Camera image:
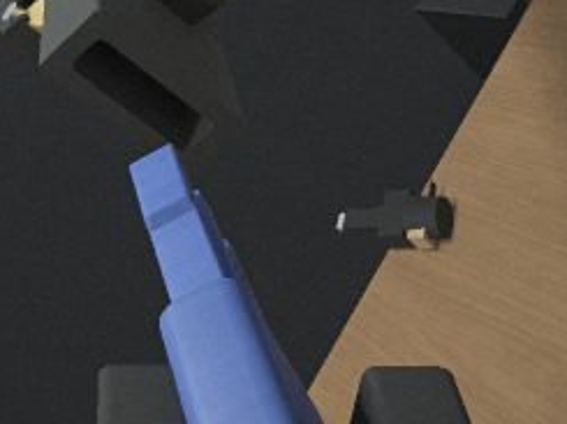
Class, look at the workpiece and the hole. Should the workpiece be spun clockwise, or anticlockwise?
anticlockwise
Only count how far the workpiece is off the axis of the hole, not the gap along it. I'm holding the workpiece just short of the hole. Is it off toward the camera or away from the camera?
It's off away from the camera.
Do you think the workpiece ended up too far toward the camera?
No
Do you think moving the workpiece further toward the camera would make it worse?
No
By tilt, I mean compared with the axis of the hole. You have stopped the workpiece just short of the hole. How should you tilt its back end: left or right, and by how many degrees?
Left, 9°
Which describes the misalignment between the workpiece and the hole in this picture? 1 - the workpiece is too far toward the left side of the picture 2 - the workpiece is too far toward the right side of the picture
2
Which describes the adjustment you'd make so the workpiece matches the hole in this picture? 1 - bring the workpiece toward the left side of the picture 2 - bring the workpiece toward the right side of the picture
1
